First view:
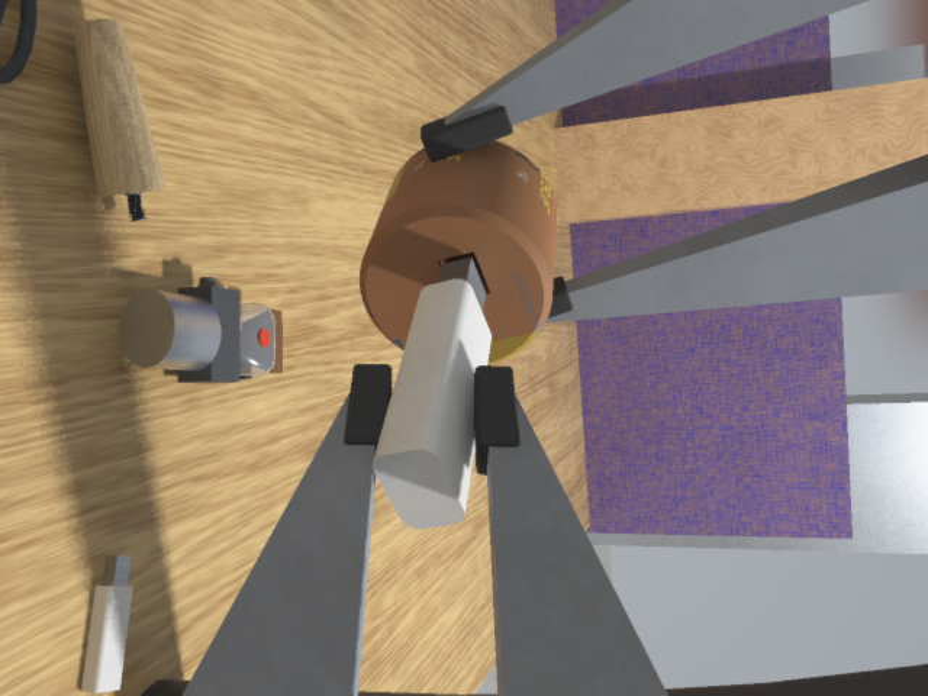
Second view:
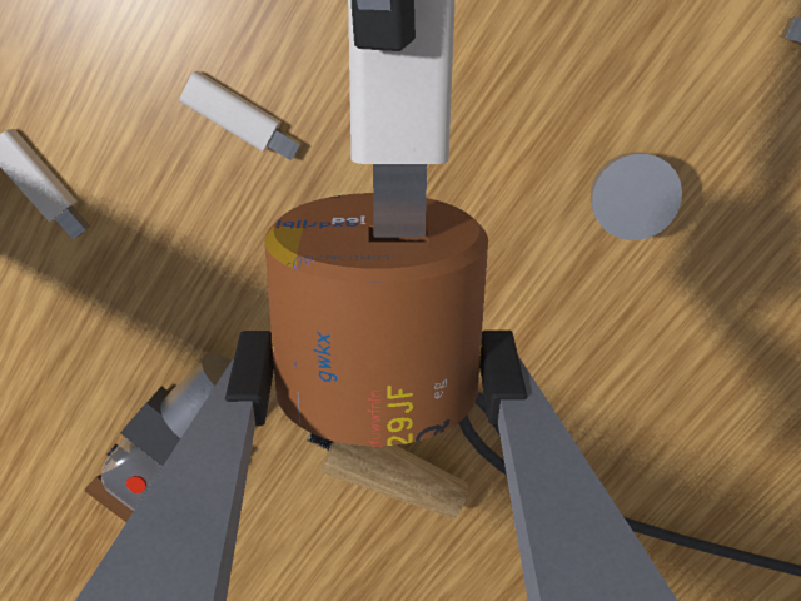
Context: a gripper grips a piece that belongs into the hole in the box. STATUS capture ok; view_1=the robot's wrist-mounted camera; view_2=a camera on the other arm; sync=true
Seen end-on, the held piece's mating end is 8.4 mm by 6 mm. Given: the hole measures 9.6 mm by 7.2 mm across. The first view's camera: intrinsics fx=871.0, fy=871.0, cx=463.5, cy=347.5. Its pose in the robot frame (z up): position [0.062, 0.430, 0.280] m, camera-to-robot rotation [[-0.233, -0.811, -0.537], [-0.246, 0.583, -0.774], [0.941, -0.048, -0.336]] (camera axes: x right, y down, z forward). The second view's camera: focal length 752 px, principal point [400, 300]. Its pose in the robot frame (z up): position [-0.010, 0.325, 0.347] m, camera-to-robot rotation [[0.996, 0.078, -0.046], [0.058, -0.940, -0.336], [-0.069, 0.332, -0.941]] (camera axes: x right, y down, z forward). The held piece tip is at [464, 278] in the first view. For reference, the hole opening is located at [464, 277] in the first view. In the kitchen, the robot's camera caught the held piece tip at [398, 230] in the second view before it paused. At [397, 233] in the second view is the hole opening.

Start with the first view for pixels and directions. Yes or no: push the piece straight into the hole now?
Yes. It's lined up and straight, so slide it straight in.
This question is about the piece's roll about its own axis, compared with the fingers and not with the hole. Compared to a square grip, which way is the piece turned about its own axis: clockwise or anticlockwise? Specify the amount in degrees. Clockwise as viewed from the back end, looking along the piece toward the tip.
anticlockwise, 22 deg
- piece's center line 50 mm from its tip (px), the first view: [425, 463]
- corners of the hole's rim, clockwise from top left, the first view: [437, 261], [473, 252], [489, 293], [455, 301]
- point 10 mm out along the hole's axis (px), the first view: [457, 306]
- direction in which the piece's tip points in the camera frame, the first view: [0.11, -0.60, 0.79]
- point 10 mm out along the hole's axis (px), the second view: [398, 175]
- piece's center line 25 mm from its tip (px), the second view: [400, 76]
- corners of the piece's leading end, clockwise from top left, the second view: [374, 224], [421, 224], [423, 237], [374, 237]
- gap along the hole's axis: 0.5 mm
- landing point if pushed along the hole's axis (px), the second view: [398, 233]
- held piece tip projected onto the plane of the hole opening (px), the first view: [464, 276]
